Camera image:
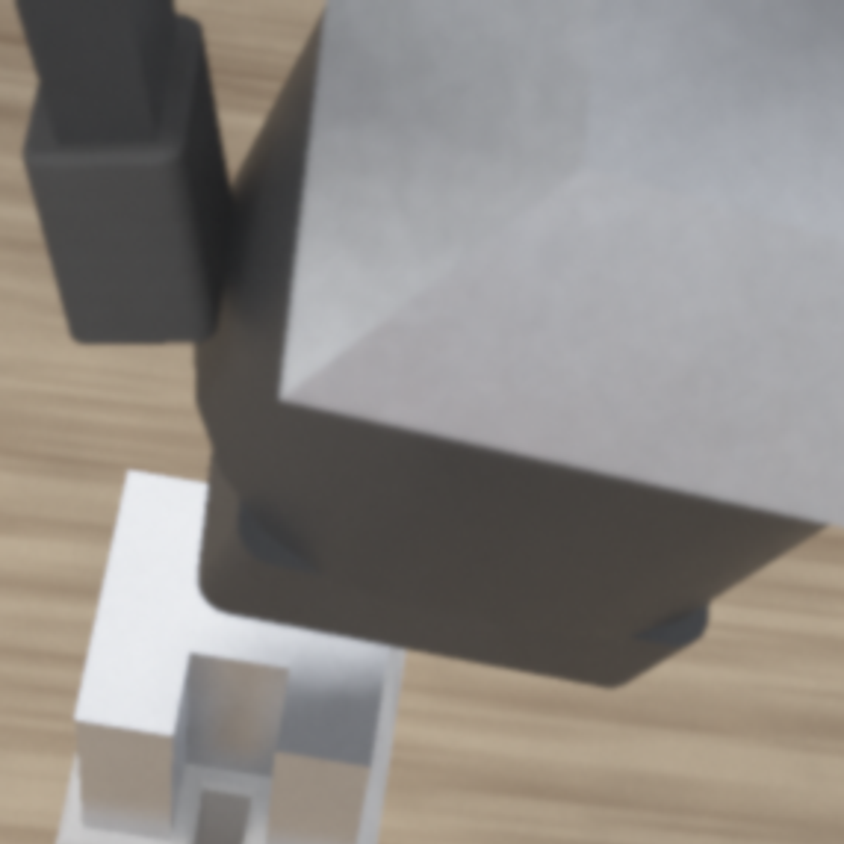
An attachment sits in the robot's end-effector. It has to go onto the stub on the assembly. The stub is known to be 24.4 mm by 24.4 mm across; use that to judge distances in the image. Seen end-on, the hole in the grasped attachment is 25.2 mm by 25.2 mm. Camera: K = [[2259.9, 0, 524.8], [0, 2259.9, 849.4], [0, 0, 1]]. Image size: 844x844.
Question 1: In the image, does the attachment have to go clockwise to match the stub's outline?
Yes.
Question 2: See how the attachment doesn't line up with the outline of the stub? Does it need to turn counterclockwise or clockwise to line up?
clockwise
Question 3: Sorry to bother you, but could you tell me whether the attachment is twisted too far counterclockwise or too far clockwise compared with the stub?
Counterclockwise
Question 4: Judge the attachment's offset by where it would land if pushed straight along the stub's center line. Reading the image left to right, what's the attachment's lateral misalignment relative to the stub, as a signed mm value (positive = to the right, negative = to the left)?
+13.1 mm
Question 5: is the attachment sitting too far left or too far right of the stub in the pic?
too far right
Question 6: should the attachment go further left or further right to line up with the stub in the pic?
further left
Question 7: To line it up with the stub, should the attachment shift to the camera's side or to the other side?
the camera's side
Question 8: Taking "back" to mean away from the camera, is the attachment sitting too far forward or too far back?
too far back
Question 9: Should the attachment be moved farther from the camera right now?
No
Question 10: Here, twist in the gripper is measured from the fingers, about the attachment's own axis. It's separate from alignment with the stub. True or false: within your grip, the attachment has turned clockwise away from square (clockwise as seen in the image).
True
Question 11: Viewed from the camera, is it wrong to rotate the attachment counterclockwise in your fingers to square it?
No
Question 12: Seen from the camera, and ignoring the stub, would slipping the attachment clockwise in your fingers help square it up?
No
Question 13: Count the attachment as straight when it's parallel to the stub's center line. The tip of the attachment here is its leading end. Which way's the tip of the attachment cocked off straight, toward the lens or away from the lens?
Away
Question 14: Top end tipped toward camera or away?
toward
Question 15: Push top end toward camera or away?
away
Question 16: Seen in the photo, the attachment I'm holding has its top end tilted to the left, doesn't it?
No
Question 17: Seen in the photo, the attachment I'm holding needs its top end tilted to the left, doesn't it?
Yes
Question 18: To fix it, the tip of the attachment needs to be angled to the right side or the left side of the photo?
It needs to be angled to the right side.
